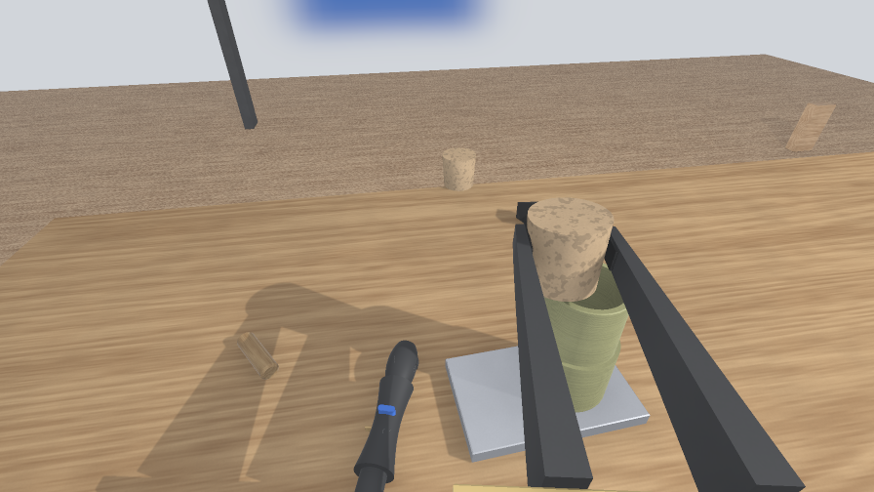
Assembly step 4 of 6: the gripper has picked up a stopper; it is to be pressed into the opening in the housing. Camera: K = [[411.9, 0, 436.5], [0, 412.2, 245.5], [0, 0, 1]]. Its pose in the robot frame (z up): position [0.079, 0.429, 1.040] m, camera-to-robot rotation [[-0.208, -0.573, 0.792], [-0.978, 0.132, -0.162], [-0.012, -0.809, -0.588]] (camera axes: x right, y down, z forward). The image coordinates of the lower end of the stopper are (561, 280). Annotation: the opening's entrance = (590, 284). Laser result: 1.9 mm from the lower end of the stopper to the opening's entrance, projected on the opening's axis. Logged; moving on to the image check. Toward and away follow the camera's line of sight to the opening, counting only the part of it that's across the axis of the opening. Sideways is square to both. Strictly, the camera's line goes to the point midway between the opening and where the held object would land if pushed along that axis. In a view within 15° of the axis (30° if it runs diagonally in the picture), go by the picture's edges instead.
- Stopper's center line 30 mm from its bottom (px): (568, 220)
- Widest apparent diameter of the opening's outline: 77 px
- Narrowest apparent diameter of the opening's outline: 45 px
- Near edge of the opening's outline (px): (585, 307)
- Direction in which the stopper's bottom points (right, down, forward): [0.05, 0.85, 0.52]
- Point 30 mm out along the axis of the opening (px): (605, 228)
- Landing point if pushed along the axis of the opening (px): (560, 283)
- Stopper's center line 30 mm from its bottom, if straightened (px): (573, 223)

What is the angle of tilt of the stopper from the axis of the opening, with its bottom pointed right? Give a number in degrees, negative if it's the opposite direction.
4.1

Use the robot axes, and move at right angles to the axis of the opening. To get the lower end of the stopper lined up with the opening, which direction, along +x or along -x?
-x

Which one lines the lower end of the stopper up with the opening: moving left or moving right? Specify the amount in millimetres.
Right, 12.1 mm

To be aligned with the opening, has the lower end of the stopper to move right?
Yes

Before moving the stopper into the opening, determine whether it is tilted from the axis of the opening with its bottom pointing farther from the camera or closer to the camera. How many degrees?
Closer, 3.2°

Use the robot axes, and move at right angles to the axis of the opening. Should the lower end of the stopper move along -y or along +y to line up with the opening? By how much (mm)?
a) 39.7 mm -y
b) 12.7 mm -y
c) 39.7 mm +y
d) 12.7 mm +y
b

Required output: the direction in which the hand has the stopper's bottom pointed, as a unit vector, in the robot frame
[-0.09, -0.03, -1.00]

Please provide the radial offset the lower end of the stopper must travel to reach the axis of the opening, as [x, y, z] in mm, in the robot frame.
[-3.1, -12.7, 0.0]
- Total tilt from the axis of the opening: 5.2°
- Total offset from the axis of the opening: 13.0 mm
